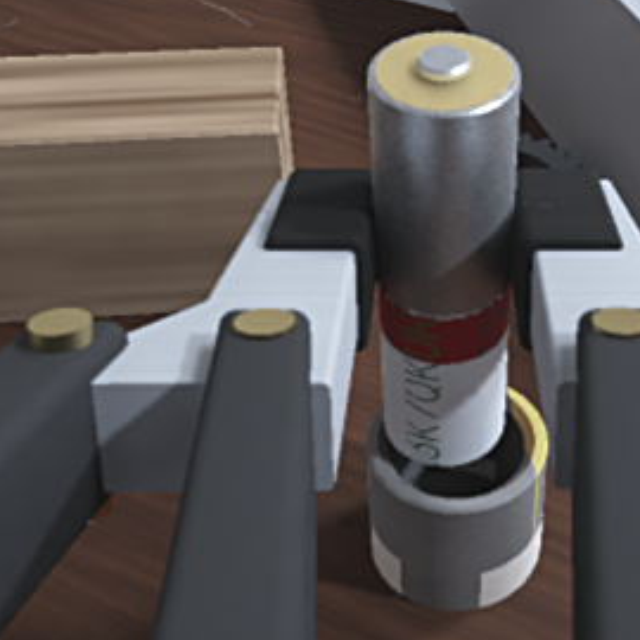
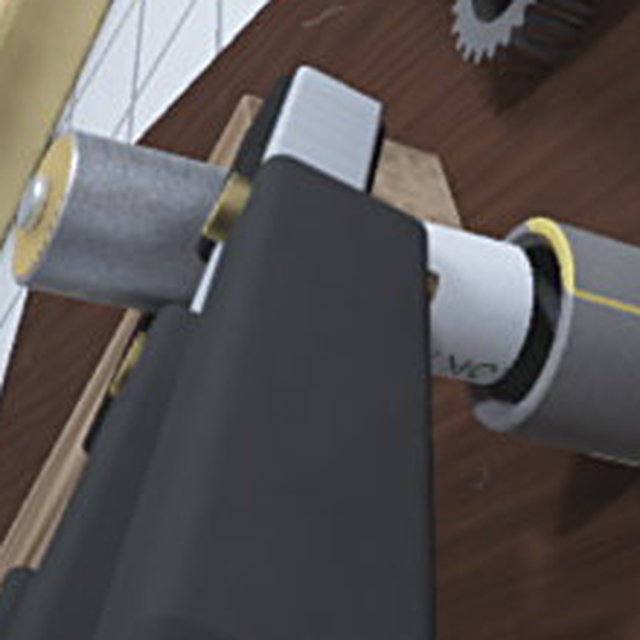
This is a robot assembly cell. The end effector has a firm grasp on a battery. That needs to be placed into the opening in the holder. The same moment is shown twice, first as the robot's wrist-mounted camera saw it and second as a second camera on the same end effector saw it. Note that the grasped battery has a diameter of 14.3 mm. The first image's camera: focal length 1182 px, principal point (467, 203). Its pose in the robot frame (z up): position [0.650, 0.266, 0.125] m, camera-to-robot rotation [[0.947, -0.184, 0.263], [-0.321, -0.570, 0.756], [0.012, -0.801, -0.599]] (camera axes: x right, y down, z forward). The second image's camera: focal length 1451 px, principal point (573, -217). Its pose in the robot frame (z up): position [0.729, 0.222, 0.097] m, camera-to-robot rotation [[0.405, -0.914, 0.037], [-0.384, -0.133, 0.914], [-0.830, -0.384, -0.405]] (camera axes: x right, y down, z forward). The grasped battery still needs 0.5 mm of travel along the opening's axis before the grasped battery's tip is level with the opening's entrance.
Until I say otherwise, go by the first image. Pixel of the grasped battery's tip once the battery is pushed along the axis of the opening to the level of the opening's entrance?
(444, 422)

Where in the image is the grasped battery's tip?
(444, 420)

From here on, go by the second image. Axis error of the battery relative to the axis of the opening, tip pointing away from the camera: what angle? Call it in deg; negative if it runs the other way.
2

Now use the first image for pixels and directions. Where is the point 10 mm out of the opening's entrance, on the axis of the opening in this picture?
(457, 377)

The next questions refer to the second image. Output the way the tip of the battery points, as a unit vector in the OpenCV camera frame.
[0.82, 0.36, 0.45]

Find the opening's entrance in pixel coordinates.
(513, 320)

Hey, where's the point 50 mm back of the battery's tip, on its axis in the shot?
(40, 204)

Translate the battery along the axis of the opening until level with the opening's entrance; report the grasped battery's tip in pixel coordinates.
(502, 314)

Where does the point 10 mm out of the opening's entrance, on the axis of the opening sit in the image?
(431, 297)

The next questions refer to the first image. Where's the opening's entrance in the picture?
(456, 437)

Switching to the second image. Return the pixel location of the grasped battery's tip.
(498, 313)

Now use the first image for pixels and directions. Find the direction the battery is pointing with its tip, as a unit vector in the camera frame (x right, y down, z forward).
[-0.01, 0.77, 0.64]

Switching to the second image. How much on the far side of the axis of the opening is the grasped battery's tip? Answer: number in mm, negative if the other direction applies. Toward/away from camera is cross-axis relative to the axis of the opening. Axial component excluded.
2.8

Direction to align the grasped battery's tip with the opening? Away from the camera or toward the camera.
toward

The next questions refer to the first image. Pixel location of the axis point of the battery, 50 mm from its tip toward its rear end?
(443, 69)

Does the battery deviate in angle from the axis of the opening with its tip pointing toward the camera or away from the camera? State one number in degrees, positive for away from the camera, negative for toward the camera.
3

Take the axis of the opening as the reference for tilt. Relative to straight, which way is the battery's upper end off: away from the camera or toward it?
Its upper end is off toward the camera.
